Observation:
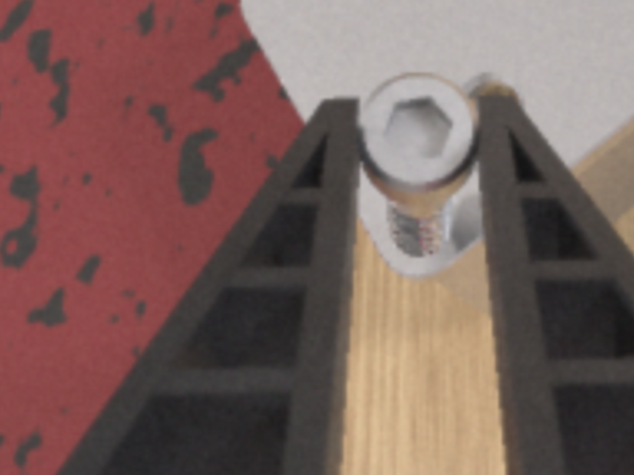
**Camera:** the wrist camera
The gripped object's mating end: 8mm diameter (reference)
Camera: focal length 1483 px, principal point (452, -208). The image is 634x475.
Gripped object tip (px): (419, 226)
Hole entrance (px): (487, 109)
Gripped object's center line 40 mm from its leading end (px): (418, 135)
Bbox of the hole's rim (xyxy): [456, 78, 518, 141]
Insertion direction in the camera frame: [0.39, 0.52, 0.76]
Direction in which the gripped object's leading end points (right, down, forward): [-0.02, 0.49, 0.87]
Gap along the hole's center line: 4.6 mm
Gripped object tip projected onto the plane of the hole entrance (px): (434, 237)
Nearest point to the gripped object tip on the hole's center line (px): (473, 96)

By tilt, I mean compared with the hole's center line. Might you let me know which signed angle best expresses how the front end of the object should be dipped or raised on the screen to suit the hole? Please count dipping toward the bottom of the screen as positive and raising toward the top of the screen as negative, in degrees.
+5°

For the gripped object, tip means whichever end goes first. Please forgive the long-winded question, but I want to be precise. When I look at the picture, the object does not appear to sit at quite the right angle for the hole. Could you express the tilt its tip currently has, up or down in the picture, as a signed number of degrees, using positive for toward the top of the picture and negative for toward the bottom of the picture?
+5°

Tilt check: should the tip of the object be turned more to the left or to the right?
right

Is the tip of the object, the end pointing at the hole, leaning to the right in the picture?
No

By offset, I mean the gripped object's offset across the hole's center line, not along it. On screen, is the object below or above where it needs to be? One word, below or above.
below

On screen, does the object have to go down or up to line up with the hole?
Up

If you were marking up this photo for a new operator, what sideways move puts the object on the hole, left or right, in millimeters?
Right, 7.4 mm

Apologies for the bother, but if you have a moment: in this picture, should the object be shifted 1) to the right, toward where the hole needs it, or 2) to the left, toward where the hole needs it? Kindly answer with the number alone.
1
